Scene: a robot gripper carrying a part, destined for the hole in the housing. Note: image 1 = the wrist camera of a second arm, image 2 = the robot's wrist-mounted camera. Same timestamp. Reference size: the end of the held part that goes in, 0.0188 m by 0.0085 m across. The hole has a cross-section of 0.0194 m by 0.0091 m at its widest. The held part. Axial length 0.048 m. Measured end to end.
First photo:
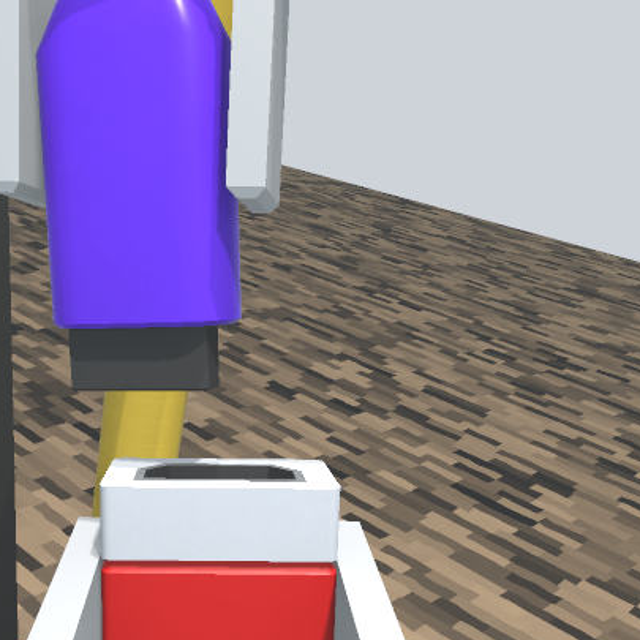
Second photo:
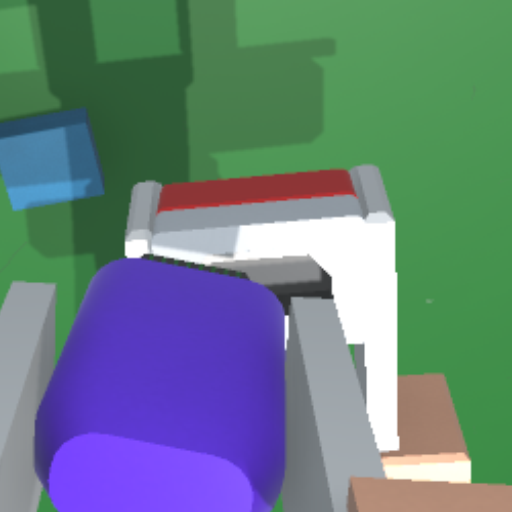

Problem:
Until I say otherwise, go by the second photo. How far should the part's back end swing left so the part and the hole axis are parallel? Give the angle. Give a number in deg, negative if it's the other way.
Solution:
-3
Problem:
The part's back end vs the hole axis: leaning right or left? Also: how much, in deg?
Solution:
Left, 3 degrees
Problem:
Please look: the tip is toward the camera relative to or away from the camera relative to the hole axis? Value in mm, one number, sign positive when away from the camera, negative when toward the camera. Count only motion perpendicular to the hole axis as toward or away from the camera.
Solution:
-4
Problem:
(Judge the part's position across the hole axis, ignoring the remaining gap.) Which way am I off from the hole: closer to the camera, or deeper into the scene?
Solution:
Closer to the camera.
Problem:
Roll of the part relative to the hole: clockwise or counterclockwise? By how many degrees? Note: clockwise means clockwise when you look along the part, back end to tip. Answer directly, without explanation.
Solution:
Clockwise, 16 degrees
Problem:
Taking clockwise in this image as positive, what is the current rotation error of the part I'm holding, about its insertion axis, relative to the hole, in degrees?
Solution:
+16°
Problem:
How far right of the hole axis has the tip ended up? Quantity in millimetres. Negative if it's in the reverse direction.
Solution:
-10
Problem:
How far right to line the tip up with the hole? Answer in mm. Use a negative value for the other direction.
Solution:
10
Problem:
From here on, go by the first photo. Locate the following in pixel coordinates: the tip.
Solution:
(150, 387)
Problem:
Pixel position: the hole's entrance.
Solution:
(219, 472)
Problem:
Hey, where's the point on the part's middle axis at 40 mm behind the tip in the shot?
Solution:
(135, 68)
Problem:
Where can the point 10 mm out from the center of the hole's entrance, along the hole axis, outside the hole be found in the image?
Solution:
(220, 396)
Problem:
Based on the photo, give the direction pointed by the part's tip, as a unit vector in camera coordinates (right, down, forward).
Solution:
[0.03, 0.98, 0.20]
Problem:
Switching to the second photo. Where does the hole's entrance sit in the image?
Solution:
(262, 288)
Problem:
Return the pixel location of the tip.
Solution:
(189, 291)
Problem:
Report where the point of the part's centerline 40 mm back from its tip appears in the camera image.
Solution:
(158, 449)
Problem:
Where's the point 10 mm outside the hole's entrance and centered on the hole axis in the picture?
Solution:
(264, 317)
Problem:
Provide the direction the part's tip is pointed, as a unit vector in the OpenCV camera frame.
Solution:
[0.08, -0.35, 0.93]
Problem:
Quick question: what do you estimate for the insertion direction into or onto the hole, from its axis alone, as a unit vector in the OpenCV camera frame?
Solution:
[0.04, -0.35, 0.94]
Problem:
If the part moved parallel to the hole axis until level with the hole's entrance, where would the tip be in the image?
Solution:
(192, 262)
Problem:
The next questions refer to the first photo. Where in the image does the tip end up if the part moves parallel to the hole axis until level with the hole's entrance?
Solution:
(150, 464)
